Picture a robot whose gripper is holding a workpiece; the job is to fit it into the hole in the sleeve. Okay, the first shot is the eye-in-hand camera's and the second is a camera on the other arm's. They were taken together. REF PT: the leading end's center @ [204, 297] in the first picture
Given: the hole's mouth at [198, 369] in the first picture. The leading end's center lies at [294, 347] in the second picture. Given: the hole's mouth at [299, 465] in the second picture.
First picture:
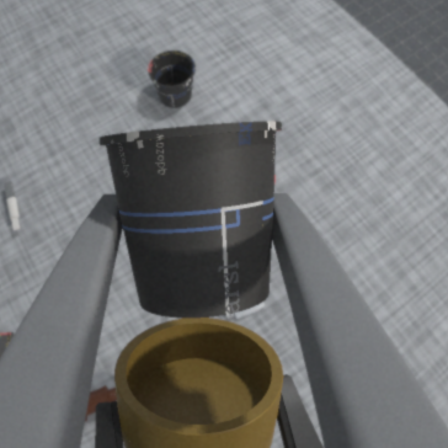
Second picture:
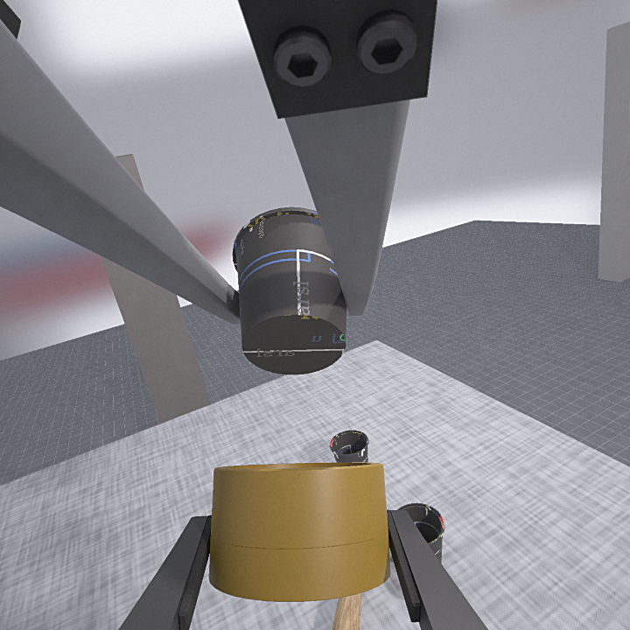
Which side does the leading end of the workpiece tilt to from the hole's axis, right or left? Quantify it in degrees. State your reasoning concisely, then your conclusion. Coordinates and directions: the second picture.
Leading end at [294, 347]
30 mm back along its center line: [293, 280]
If it were straight, that would be at [293, 261]
The difference has a component of 0.7 px left
At about 2.85 px/mm, that's 0.7 / 2.85 = 0.2 mm
Its tail end leans asin(0.2 / 30) = 0° that way
Final answer: 0 degrees
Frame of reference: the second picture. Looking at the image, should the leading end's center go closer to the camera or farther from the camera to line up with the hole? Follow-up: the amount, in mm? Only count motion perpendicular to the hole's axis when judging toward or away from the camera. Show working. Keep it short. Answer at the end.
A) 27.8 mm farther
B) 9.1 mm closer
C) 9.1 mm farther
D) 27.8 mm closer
The second picture: leading end at [294, 347], hole at [299, 465]
The first picture: leading end at [204, 297], hole at [198, 369]
Let g be the gap along the axis, d the offset away from the second picture's camera, and s the offset to the right in the second picture
s ≈ -1.3 mm
In the second picture it looks 35.4 mm out along the axis: 1.0 g + 0.03 d = 35.4
In the first picture it looks 18.5 mm out along the axis: 0.7 g + 0.69 d + 0.17 s = 18.5
Solving: g = 35.7 mm, d = -9.1 mm
Final answer: C
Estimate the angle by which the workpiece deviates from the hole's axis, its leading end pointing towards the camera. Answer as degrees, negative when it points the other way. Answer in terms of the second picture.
22
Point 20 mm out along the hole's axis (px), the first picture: [200, 320]
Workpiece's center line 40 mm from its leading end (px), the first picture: [191, 140]
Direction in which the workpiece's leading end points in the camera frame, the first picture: [0.09, 1.00, 0.00]
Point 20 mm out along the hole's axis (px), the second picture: [298, 400]
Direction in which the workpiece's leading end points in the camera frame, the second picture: [0.04, 0.77, -0.64]
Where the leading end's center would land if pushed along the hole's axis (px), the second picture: [295, 466]
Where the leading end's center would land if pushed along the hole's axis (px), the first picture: [201, 390]
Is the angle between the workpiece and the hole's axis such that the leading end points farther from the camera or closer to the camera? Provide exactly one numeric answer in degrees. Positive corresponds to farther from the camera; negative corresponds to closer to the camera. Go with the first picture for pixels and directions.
-21
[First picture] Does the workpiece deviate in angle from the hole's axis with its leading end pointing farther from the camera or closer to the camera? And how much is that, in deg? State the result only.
Closer, 21 degrees
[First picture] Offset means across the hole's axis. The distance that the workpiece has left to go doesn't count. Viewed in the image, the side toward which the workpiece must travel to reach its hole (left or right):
Left
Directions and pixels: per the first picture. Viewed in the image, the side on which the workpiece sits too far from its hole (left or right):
Right
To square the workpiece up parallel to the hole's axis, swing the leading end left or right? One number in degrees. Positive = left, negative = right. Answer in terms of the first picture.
6
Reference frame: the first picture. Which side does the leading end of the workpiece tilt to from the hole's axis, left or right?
Right
